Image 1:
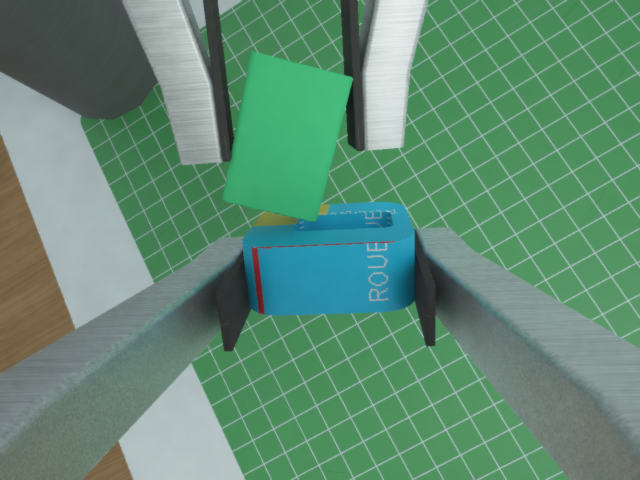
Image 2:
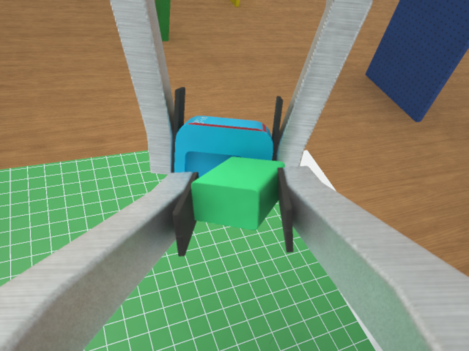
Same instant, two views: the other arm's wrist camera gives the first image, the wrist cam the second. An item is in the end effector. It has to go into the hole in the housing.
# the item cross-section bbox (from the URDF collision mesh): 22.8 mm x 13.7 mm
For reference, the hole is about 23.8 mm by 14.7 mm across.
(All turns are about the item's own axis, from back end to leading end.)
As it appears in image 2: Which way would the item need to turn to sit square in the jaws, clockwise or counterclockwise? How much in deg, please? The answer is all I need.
Counterclockwise, 5 deg
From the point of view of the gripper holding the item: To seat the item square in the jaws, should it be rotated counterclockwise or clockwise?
Counterclockwise
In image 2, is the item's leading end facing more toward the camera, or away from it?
Away
